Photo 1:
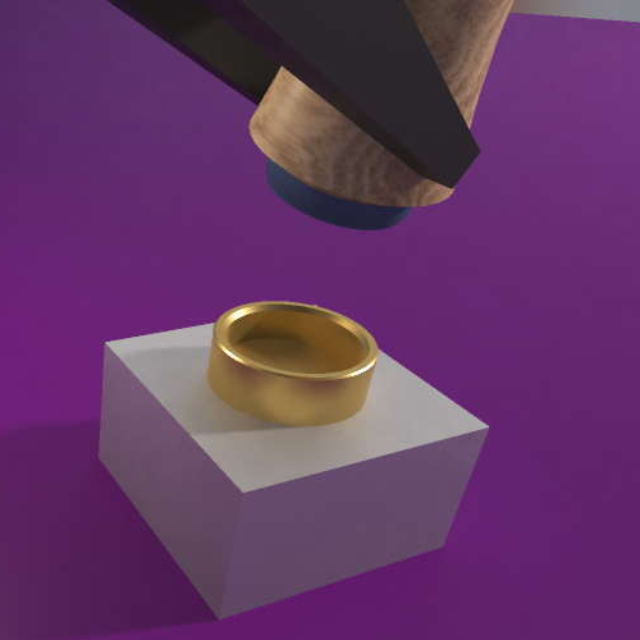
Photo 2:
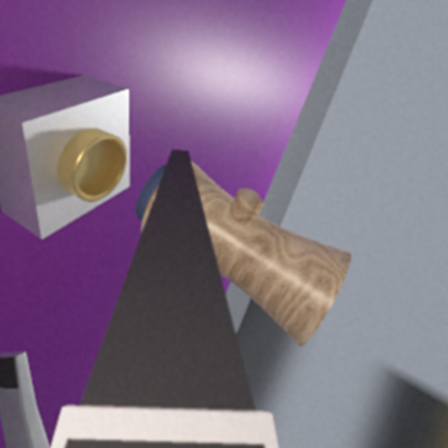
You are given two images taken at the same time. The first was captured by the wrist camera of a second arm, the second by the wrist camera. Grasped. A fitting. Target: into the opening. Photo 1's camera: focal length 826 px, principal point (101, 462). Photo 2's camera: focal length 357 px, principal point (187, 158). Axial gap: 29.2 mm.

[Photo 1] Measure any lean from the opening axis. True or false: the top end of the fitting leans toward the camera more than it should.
True

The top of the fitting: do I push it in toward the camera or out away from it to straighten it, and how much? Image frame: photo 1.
Out away from the camera, 6 degrees

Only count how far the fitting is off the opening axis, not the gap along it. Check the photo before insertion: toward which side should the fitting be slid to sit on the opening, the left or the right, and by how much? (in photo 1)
The left, 2 mm

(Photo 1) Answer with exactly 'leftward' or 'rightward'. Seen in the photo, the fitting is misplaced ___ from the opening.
rightward

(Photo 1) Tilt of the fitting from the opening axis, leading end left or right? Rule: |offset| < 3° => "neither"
Left

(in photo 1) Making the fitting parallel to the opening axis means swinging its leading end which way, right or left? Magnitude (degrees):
Right, 10°
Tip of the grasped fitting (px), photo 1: (334, 192)
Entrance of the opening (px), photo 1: (295, 336)
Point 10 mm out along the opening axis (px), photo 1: (304, 291)
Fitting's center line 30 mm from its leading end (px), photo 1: (406, 18)
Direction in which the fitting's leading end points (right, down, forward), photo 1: [-0.18, 0.69, 0.70]
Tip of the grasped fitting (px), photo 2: (154, 190)
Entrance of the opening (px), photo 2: (102, 169)
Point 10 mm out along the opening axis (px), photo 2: (118, 176)
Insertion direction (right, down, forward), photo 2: [-0.82, -0.33, 0.47]
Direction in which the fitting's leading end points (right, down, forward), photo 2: [-0.82, -0.47, 0.32]
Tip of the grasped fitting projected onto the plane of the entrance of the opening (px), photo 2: (106, 167)
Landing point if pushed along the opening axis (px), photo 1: (304, 334)
